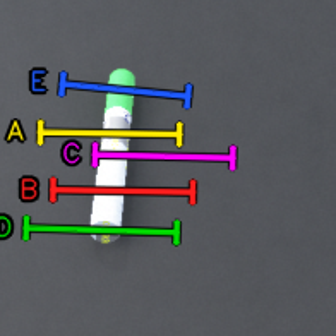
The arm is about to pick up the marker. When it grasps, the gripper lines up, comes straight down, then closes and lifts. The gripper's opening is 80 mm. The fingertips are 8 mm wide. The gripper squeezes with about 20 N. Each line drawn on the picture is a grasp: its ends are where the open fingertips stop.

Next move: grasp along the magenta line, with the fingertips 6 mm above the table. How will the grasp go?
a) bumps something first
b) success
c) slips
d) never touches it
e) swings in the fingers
b
